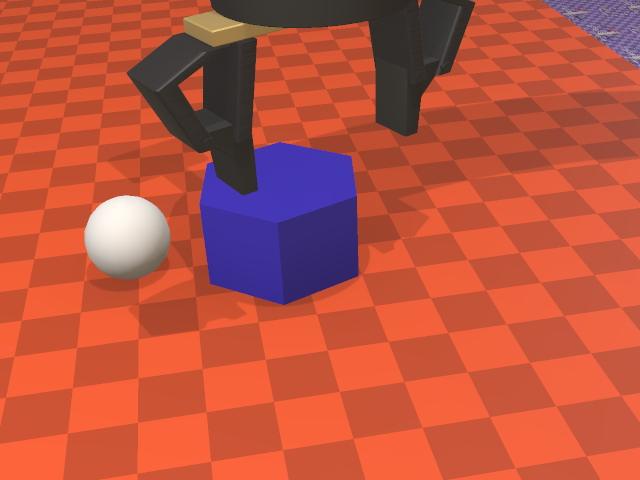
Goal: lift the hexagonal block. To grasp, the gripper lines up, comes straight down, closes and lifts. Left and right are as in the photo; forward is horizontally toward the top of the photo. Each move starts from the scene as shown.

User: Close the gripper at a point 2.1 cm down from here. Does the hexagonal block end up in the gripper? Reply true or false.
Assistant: false

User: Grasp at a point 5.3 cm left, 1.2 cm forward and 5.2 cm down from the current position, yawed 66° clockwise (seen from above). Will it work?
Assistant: No.

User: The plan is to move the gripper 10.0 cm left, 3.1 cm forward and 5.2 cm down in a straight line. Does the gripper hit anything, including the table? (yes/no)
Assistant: yes
